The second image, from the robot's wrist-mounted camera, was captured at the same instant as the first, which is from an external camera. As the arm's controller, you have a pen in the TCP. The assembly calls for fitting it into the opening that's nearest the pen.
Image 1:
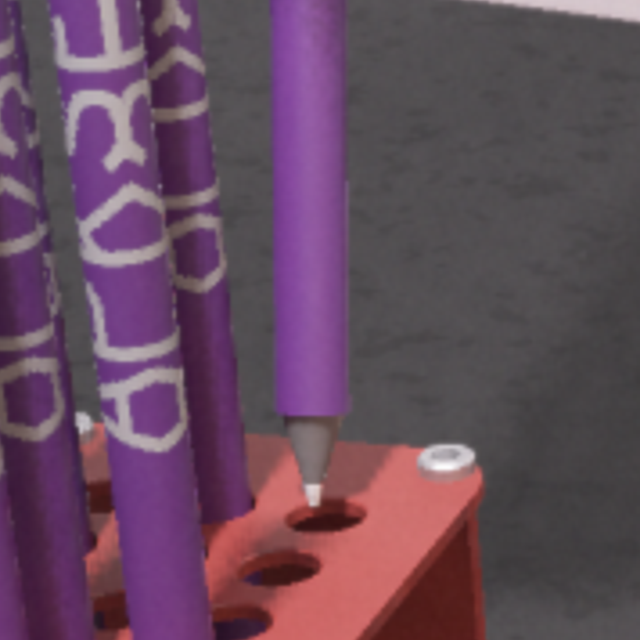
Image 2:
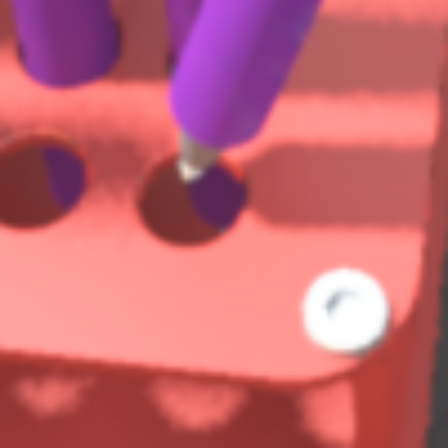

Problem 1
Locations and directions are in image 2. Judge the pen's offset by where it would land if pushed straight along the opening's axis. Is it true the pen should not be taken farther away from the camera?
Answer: Yes
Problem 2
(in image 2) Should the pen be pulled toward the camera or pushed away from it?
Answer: pulled
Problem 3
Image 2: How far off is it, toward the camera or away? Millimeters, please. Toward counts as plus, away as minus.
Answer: -1.3 mm
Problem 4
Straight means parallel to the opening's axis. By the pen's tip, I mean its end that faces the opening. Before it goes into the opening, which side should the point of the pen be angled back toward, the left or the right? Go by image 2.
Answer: It should be angled back toward the right.
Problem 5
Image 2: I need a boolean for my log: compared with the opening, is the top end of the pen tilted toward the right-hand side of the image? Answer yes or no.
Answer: yes
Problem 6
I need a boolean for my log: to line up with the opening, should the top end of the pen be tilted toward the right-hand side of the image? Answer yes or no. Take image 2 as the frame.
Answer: no
